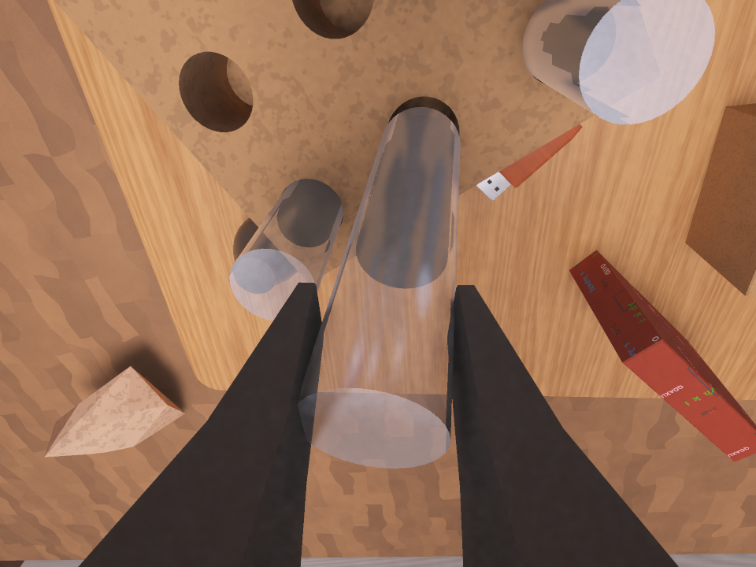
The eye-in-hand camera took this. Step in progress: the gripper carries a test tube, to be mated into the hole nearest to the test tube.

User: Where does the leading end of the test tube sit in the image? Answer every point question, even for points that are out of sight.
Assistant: (420, 145)

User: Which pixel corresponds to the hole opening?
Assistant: (422, 135)

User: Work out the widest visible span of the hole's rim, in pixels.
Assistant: 76

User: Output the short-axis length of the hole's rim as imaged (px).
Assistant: 72

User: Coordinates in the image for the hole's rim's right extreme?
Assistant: (459, 136)

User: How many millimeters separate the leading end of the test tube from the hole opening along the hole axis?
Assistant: Hard to tell when looking along the axis: roughly 10 to 26 mm. A side view would settle it.

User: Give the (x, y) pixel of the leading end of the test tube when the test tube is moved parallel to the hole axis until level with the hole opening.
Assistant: (420, 133)

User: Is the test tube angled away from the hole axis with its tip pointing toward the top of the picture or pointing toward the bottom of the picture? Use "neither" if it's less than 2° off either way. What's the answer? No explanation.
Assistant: Up

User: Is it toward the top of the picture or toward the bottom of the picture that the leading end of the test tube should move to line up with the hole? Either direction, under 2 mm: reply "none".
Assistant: none

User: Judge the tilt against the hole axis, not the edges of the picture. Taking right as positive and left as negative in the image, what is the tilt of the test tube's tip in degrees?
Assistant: 5°

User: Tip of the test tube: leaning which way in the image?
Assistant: Right
